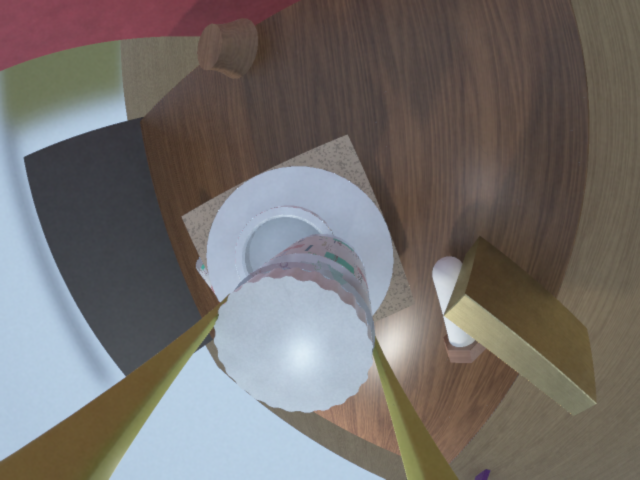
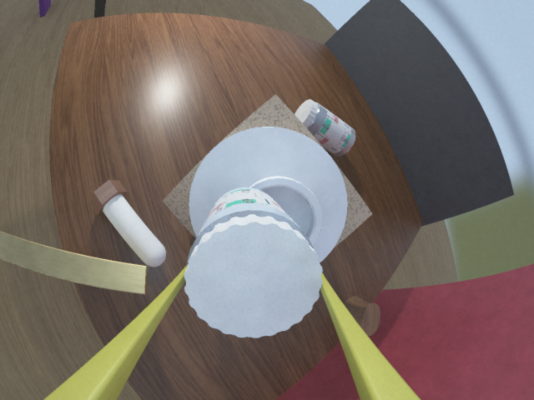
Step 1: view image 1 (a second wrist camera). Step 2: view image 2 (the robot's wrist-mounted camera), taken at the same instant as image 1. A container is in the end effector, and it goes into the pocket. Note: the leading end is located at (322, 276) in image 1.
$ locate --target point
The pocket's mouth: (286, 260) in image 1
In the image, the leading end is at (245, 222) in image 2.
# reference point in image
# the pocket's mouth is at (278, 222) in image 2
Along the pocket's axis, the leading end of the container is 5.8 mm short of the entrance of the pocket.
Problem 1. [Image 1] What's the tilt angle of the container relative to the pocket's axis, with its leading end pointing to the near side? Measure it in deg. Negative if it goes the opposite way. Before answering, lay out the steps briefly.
Leading end at (322, 276)
50 mm back along its center line: (312, 299)
If it were straight, that would be at (323, 302)
The difference has a component of 0.4 px to the near side
At about 1.58 px/mm, that's 0.4 / 1.58 = 0.3 mm
Its back end leans asin(0.3 / 50) = 0° that way
Final answer: 0

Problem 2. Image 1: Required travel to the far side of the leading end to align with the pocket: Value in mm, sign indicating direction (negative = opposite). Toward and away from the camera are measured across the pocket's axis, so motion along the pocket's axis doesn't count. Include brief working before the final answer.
Image 1: leading end at (322, 276), pocket at (286, 260)
Image 2: leading end at (245, 222), pocket at (278, 222)
Let g be the gap along the axis, d the offset away from image 1's camera, and s the offset to the right in image 1
s ≈ 29.7 mm
In image 1 it looks -2.1 mm out along the axis: 0.28 g + 0.93 d - 0.25 s = -2.1
In image 2 it looks -5.2 mm out along the axis: 0.28 g - 0.95 d - 0.1 s = -5.2
Solving: g = 5.7 mm, d = 4.0 mm
Final answer: -4.0

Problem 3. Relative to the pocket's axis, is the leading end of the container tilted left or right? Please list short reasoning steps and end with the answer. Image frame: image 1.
Leading end at (322, 276)
50 mm back along its center line: (312, 299)
If it were straight, that would be at (323, 302)
The difference has a component of 11.1 px left
At about 1.73 px/mm, that's 11.1 / 1.73 = 6.4 mm
Its back end leans asin(6.4 / 50) = 7° that way, so its leading end points right
Final answer: right
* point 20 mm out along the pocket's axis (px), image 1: (282, 268)
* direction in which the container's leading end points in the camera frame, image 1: [0.12, -0.14, 0.98]
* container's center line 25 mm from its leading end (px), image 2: (247, 231)
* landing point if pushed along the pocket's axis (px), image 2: (246, 221)
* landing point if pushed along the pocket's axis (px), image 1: (322, 273)
